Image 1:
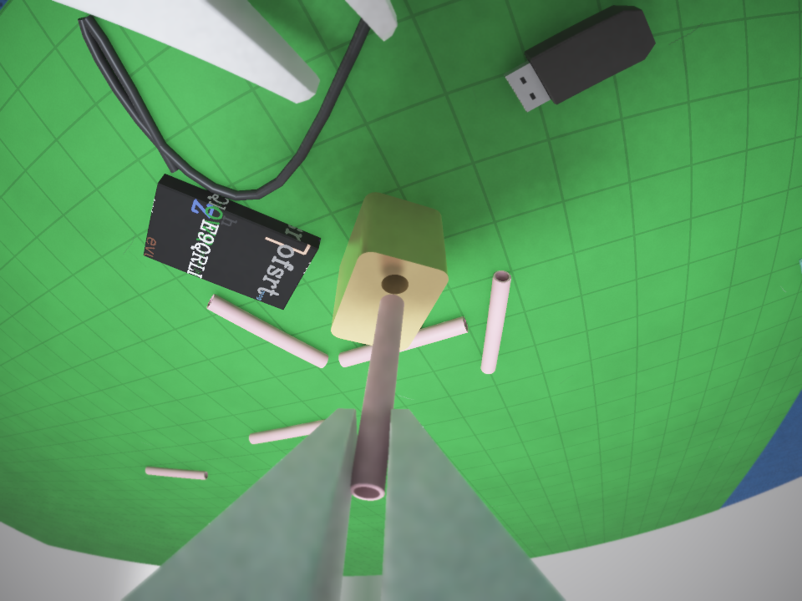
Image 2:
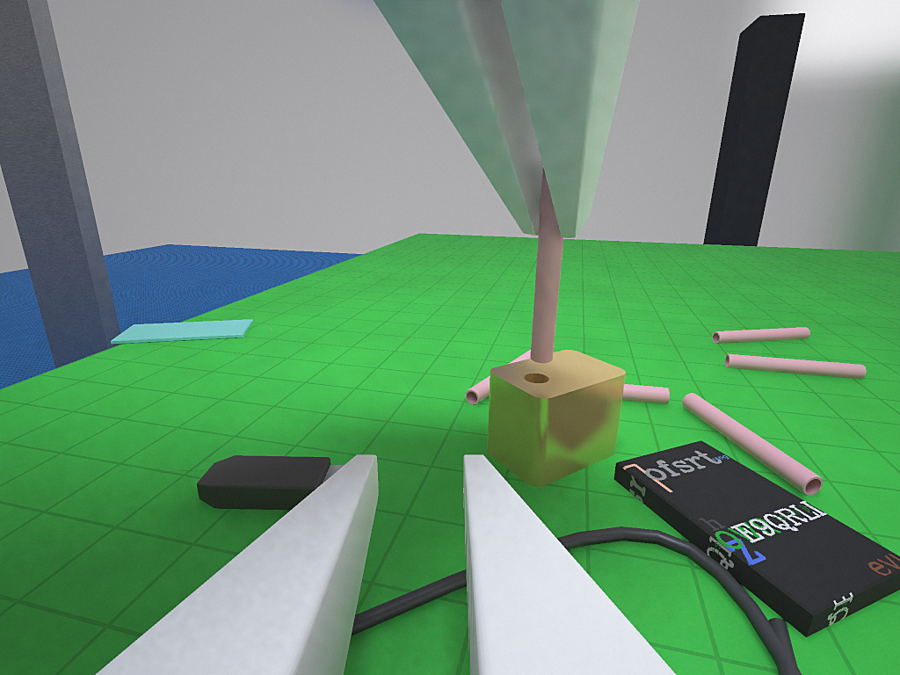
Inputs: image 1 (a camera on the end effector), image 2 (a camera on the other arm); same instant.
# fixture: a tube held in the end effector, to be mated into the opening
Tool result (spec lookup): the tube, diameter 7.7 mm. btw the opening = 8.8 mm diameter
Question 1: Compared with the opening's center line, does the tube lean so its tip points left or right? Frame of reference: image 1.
right
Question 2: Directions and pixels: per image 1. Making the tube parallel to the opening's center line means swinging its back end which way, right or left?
right
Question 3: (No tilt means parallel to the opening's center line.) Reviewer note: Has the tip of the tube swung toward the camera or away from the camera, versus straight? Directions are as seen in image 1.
The tip has swung 8° away from the camera.
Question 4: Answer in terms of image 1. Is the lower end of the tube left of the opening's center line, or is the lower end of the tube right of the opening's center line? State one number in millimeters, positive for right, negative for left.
-0.8
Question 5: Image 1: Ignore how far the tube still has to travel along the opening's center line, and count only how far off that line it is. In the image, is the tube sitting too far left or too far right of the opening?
Left
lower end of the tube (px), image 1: (392, 304)
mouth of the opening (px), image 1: (394, 284)
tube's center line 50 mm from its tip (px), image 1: (374, 438)
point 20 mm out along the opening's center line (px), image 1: (394, 332)
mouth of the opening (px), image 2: (536, 378)
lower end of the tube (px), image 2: (541, 357)
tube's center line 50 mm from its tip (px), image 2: (552, 212)
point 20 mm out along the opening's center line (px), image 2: (540, 323)
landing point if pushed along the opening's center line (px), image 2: (540, 377)
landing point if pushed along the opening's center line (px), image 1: (392, 286)
